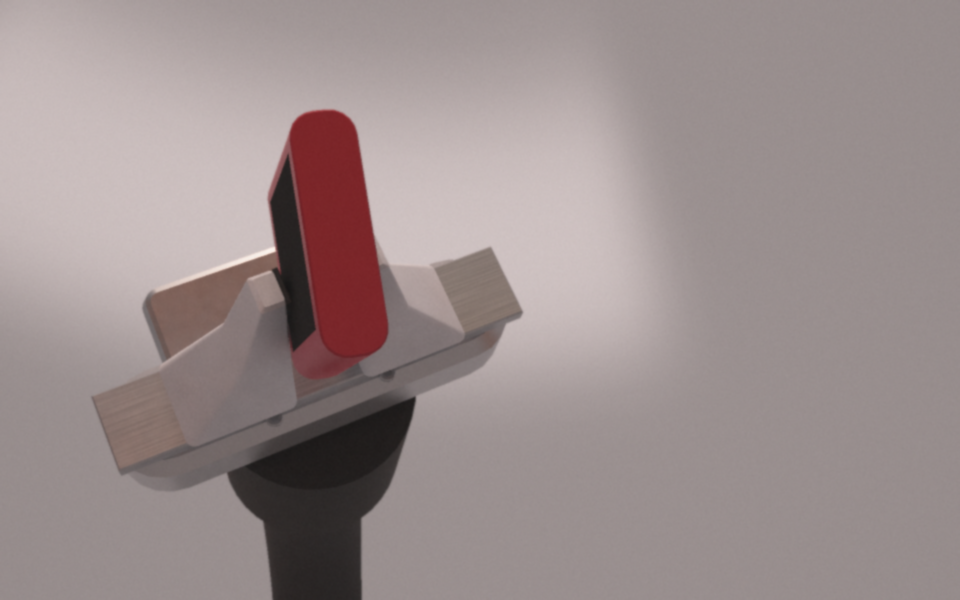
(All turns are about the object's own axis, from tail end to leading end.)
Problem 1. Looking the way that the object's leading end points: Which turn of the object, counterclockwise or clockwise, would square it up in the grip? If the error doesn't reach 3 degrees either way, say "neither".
clockwise
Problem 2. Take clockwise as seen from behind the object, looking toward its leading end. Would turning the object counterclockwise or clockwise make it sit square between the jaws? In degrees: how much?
13 degrees clockwise
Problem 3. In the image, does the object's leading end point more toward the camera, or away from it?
toward
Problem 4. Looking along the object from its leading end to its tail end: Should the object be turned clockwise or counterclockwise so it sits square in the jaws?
counterclockwise
